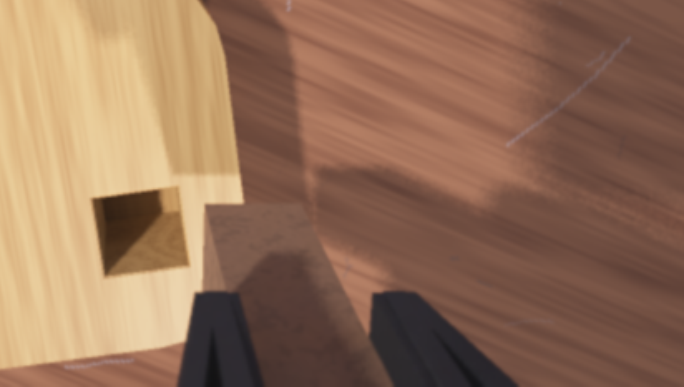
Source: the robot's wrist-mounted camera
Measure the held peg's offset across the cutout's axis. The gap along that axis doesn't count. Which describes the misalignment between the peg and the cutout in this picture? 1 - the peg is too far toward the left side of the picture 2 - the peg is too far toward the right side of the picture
2
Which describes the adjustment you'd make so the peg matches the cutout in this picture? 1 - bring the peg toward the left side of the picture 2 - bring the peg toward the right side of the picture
1
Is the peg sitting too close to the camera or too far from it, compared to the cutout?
Too close
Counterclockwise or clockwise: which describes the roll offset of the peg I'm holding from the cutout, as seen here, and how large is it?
Clockwise, 9°.
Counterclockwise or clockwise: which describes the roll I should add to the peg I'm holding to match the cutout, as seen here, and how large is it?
Counterclockwise, 9°.
